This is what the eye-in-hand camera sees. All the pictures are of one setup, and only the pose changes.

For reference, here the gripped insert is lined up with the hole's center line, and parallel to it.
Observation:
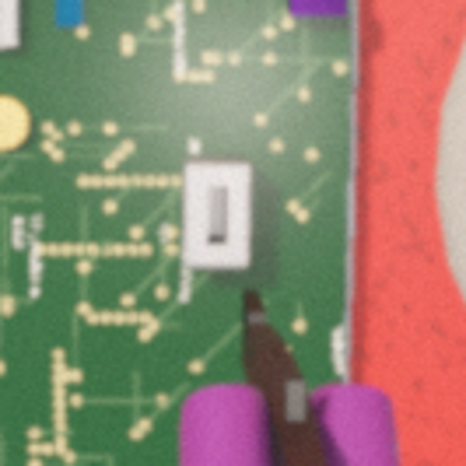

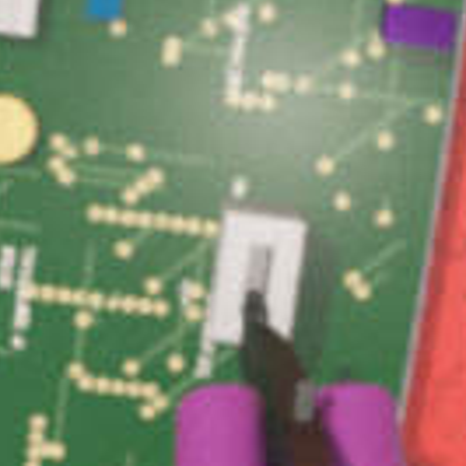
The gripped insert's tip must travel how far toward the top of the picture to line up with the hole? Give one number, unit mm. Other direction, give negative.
1.6
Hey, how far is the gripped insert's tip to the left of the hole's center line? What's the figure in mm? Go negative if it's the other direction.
1.3
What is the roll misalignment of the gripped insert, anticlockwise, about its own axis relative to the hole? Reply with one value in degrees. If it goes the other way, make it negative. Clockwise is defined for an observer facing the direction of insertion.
1
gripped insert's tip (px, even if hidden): (249, 324)
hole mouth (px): (257, 281)
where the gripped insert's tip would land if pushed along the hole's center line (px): (246, 294)
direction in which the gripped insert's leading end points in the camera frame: [0.00, -0.23, 0.97]

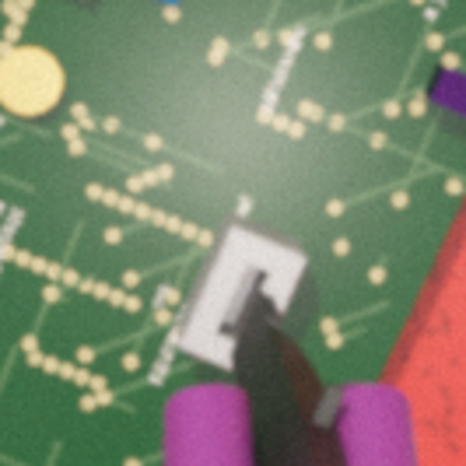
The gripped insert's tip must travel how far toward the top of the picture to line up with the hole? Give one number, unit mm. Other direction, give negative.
0.4
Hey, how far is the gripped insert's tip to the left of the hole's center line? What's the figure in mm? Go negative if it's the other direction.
-0.4
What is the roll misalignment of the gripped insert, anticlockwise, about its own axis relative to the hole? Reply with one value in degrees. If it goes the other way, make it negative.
0
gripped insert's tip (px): (251, 324)
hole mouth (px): (242, 303)
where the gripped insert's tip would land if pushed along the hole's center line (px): (245, 306)
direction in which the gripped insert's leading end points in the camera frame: [0.00, -0.23, 0.97]

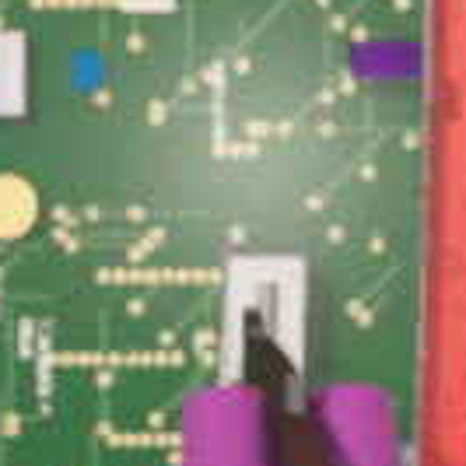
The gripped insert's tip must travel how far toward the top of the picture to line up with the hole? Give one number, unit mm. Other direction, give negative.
-2.1
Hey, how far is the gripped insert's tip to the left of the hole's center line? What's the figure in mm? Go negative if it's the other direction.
3.8
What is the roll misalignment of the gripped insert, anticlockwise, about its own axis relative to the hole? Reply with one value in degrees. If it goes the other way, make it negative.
0
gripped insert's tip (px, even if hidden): (249, 340)
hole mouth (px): (266, 319)
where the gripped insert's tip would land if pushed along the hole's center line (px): (236, 302)
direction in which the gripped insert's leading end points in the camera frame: [0.00, -0.19, 0.98]

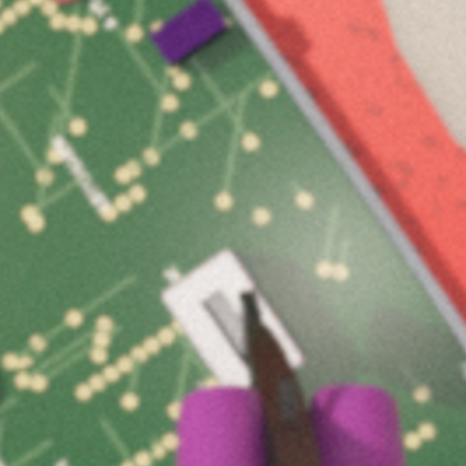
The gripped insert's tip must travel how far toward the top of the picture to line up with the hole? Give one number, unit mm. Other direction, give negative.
-0.7
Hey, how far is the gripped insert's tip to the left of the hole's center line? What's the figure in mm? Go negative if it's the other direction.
-2.4
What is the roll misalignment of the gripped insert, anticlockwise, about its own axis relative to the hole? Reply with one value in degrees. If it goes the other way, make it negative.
-30
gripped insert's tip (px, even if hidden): (249, 324)
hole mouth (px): (232, 327)
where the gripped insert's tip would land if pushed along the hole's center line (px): (253, 321)
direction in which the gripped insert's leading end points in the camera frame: [0.00, -0.23, 0.97]

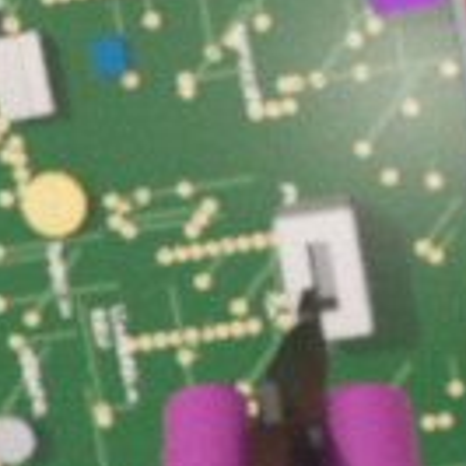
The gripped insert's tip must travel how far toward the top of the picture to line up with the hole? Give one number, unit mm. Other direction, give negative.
0.3
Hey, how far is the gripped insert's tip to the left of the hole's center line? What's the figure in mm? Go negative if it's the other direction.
0.1
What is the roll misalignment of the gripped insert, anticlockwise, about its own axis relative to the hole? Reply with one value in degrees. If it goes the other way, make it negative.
0
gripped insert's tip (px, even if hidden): (315, 320)
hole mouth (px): (323, 277)
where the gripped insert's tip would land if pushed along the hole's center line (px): (322, 279)
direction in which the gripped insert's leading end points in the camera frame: [0.16, -0.24, 0.96]

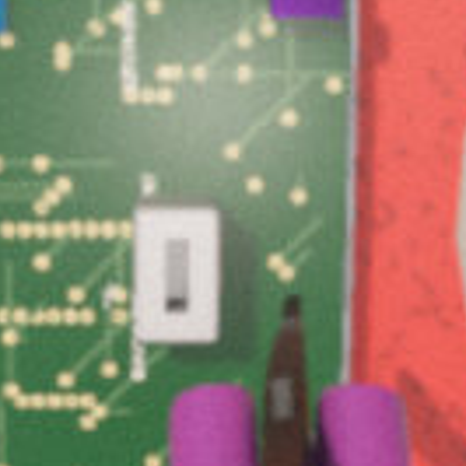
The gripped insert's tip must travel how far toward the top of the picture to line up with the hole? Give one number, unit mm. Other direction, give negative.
3.4
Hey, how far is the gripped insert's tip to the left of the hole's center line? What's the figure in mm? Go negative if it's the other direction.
-12.8
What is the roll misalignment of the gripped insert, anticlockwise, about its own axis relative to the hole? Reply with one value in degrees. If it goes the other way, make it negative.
5
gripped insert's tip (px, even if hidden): (294, 329)
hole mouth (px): (176, 276)
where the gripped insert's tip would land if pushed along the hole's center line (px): (284, 304)
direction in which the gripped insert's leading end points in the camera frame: [0.11, -0.22, 0.97]

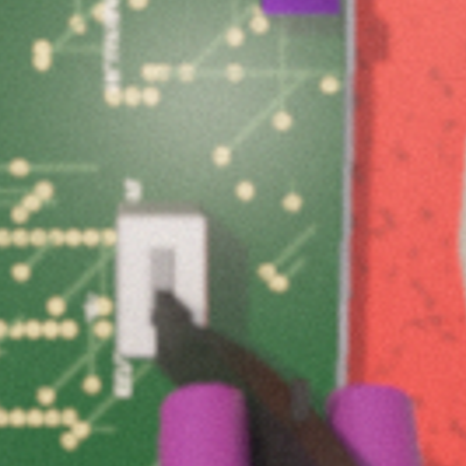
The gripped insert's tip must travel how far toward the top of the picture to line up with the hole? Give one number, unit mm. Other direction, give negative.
3.7
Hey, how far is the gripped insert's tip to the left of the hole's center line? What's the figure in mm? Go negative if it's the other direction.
0.1
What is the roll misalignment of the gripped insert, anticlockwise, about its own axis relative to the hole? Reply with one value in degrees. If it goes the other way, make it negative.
0
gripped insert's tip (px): (161, 324)
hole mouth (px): (162, 287)
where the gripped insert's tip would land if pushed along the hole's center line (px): (161, 319)
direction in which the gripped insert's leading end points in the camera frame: [-0.20, -0.23, 0.95]
